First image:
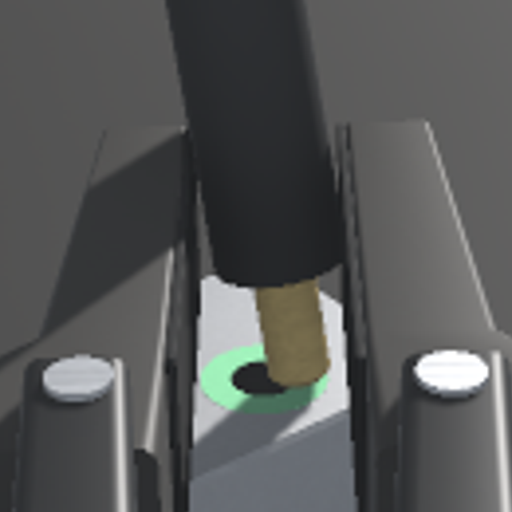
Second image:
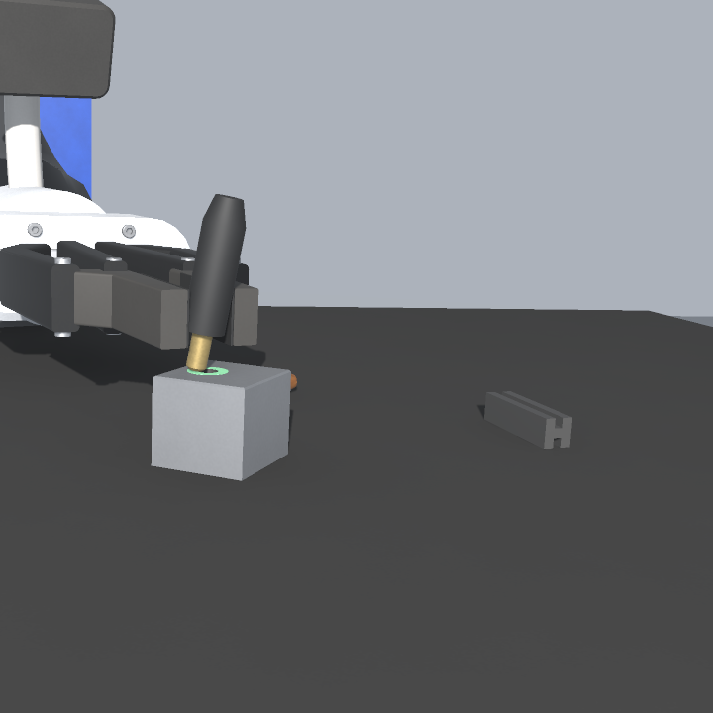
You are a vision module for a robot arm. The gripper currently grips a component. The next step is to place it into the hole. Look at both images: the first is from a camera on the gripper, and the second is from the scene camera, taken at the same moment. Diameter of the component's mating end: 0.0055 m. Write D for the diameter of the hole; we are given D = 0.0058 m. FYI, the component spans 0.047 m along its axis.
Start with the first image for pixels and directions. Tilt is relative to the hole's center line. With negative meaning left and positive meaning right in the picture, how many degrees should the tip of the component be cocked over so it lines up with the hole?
-7.6°
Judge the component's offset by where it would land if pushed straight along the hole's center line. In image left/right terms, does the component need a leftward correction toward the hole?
Yes
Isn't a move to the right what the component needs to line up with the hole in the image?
No
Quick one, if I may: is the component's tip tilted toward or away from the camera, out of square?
Toward
